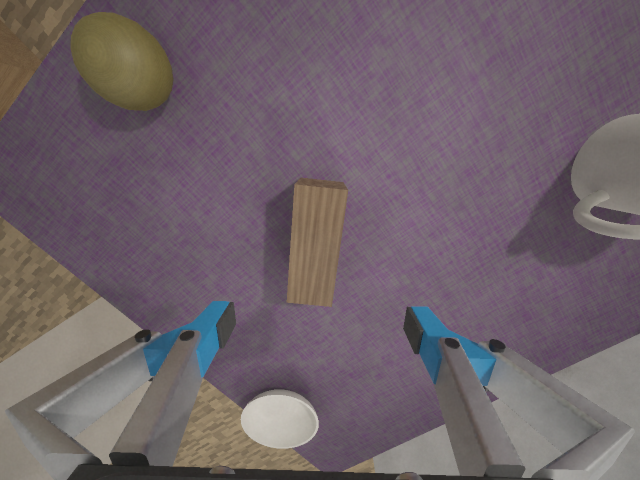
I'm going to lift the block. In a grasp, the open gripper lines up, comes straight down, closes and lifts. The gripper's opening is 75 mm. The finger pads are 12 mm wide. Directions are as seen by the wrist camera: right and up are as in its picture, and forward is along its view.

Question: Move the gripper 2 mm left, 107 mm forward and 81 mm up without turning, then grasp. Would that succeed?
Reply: Yes.

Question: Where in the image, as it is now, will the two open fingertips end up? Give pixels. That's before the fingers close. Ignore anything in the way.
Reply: [274, 185] and [360, 187]

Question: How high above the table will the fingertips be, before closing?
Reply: 21 mm

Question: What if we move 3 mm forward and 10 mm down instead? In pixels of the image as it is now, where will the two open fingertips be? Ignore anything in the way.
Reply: [237, 333] and [402, 338]

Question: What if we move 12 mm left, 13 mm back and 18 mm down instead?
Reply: [193, 369] and [385, 374]

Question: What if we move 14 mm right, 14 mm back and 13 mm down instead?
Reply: [260, 357] and [454, 362]

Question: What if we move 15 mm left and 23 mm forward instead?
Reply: [221, 300] and [361, 304]
